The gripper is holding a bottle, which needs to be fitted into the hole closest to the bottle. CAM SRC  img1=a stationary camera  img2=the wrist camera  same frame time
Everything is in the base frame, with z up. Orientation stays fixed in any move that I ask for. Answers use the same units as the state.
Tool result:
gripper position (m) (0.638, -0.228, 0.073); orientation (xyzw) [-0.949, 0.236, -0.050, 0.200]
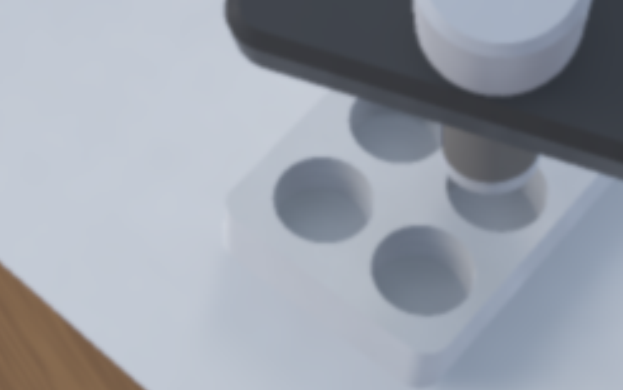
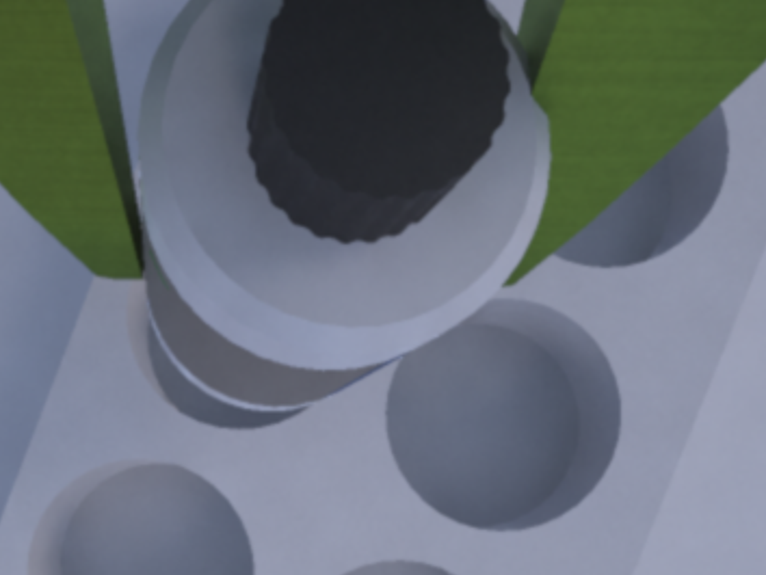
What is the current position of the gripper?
(0.638, -0.228, 0.073)
